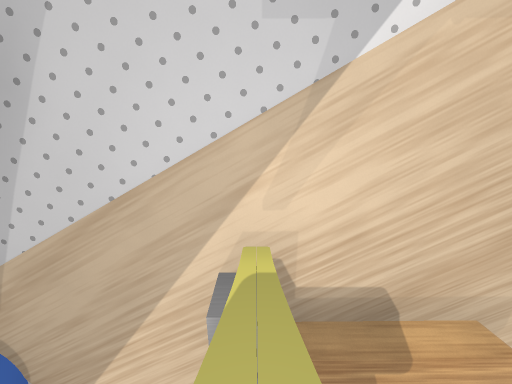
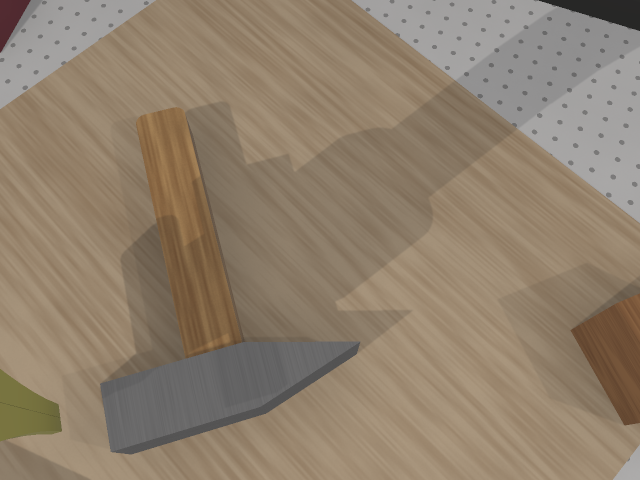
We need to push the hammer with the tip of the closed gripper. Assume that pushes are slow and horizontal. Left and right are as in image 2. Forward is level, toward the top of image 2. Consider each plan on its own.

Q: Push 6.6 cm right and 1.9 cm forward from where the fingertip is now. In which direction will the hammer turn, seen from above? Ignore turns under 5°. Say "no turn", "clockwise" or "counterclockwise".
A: no turn

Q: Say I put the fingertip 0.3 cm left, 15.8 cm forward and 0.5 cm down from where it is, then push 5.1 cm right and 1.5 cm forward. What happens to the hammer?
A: It slides, and turns clockwise by about 10° (seen from above).

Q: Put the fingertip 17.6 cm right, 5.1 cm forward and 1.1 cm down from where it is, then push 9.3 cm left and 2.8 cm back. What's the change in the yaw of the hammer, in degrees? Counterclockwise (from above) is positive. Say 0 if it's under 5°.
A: -6

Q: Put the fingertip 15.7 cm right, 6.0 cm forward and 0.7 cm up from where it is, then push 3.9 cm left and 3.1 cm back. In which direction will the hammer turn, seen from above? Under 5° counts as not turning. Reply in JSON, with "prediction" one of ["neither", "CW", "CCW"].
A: {"prediction": "CW"}

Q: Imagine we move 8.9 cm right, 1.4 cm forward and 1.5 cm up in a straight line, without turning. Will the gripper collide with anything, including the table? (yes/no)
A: yes

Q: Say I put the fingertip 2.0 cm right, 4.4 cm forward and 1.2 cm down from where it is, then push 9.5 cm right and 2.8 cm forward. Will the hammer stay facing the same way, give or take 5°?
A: No
